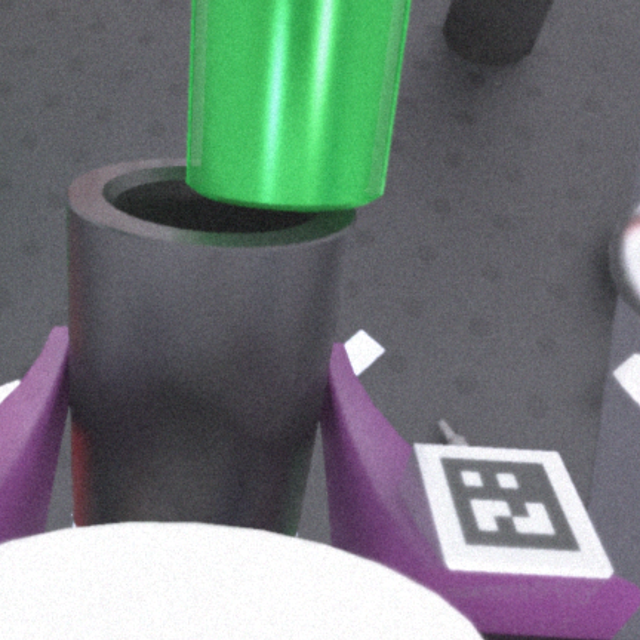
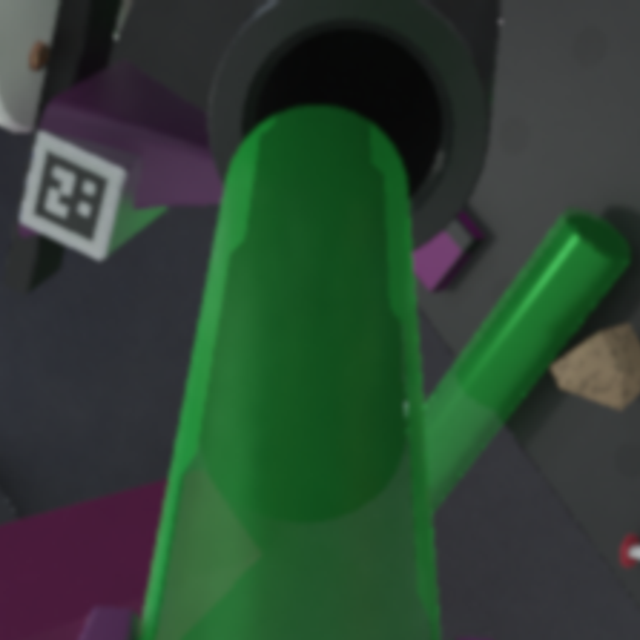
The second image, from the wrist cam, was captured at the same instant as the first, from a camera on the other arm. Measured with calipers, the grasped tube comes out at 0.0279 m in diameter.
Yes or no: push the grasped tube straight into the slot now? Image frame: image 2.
No. Tilt the grasped tube's rear end 6° left, pivoting on its leading end. Shift the grasped tube 1.4 mm right and 10.1 mm closer to the camera. Then slide it straight in.
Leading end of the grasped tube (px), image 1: [282, 191]
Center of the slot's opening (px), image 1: [211, 195]
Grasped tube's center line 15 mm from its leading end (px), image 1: [292, 80]
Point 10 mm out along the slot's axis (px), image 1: [217, 125]
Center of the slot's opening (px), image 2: [346, 133]
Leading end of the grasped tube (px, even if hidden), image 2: [316, 197]
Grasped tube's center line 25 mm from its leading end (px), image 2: [312, 265]
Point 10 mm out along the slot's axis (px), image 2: [339, 157]
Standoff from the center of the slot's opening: 1.7 mm
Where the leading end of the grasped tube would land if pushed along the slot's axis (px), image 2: [317, 193]
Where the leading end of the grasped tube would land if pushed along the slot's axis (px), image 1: [281, 202]
